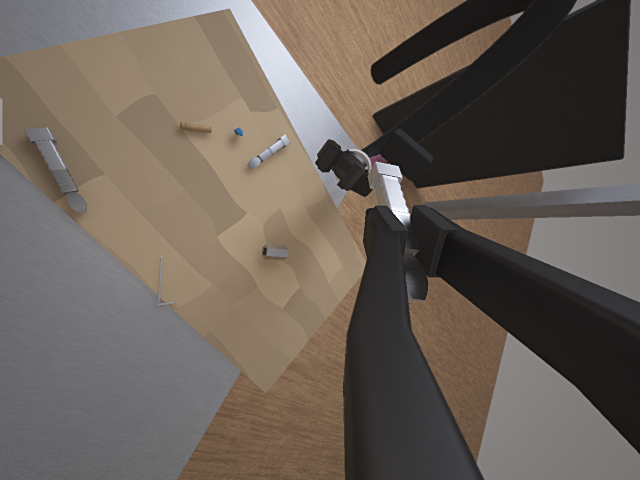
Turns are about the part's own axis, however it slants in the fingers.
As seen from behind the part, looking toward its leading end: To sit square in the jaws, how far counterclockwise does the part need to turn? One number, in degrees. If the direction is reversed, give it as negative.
13.1
